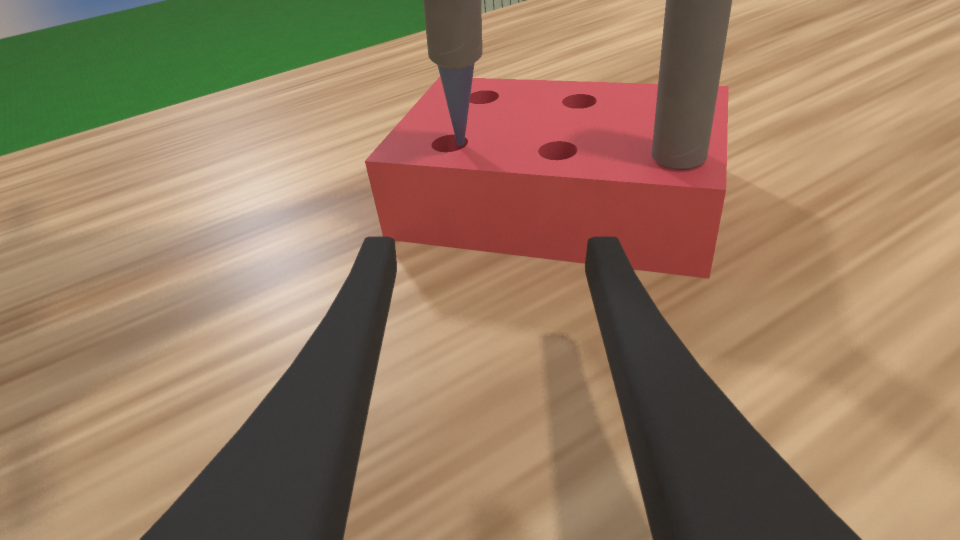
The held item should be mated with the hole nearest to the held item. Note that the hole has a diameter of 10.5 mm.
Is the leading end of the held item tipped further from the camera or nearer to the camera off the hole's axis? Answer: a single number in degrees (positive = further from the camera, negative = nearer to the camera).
8
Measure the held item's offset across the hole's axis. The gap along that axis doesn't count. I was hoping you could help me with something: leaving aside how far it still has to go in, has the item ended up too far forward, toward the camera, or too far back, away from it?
forward
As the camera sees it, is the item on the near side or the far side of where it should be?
the near side
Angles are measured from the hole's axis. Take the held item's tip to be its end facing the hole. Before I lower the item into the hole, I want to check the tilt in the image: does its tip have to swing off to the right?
Yes
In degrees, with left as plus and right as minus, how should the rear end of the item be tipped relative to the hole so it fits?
+3°
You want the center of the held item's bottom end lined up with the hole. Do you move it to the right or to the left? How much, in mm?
left, 3.0 mm
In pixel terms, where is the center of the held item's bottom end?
[460, 144]
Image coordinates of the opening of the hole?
[449, 143]
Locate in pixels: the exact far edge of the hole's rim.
[448, 134]
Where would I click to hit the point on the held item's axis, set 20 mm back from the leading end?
[456, 79]
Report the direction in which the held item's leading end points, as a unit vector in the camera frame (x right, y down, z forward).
[0.03, 0.68, 0.73]
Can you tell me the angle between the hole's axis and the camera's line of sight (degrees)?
63 degrees
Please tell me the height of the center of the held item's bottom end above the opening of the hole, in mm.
0.3 mm
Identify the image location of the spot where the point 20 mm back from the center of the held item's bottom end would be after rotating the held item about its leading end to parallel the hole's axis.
[451, 74]
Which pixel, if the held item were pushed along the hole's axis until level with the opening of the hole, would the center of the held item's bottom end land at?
[460, 145]
